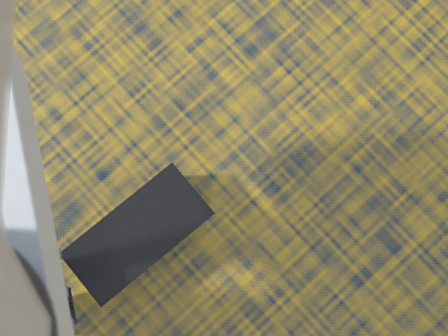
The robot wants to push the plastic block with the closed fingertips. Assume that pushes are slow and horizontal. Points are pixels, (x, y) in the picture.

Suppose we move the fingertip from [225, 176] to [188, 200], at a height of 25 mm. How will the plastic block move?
It slides along with almost no turn.
